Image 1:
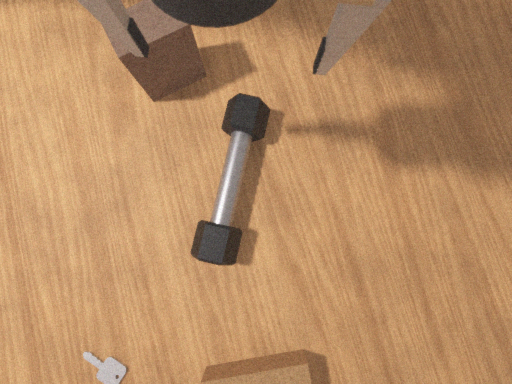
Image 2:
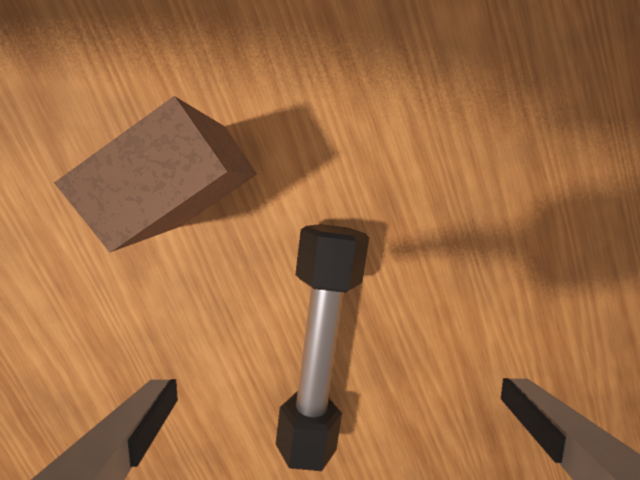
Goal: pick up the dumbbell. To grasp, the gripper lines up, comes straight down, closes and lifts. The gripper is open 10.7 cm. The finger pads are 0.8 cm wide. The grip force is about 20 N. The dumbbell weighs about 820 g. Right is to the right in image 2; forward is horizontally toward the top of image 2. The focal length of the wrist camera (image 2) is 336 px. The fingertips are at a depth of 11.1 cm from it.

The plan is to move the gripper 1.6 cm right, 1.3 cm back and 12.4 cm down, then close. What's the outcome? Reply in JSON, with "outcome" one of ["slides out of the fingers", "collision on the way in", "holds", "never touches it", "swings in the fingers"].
{"outcome": "slides out of the fingers"}

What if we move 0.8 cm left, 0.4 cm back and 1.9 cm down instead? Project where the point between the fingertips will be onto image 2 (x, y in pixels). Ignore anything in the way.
[316, 366]

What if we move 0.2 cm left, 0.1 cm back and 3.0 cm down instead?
[331, 345]

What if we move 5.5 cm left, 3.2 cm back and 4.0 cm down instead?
[213, 400]

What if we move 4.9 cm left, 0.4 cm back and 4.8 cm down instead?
[227, 333]

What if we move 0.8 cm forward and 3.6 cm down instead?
[334, 320]

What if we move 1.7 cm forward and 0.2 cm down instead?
[341, 338]

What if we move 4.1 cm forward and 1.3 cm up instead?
[346, 280]

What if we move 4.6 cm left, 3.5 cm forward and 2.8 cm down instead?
[218, 266]
